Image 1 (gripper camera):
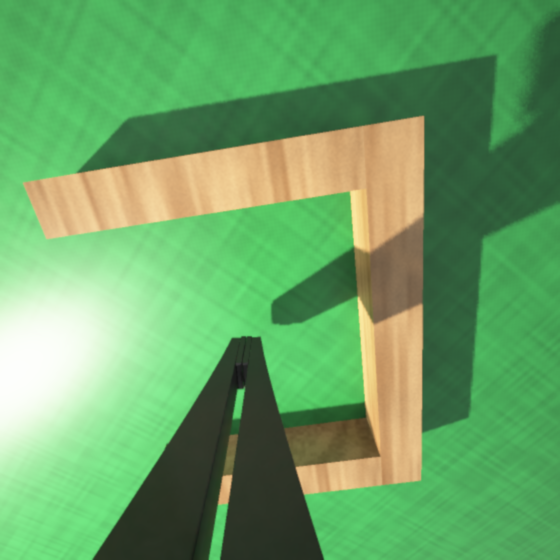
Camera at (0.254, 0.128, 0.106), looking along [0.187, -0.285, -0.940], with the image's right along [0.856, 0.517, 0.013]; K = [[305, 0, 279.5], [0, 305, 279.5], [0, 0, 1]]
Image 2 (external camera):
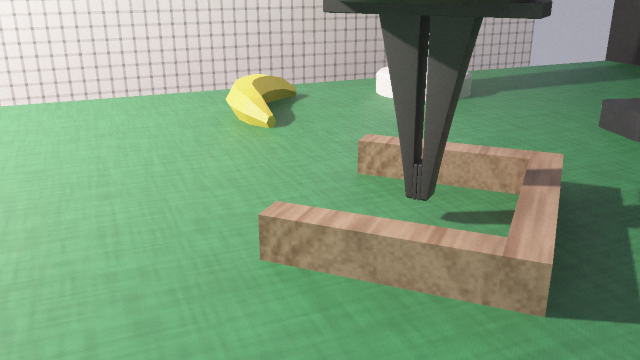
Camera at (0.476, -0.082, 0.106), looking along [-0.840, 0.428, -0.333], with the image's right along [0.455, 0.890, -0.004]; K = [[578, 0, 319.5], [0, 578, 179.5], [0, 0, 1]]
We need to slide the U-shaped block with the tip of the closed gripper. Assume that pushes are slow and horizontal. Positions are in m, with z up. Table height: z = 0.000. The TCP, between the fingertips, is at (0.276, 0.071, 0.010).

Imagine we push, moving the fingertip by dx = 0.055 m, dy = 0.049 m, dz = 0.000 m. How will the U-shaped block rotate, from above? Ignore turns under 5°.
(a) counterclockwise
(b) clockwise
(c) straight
c
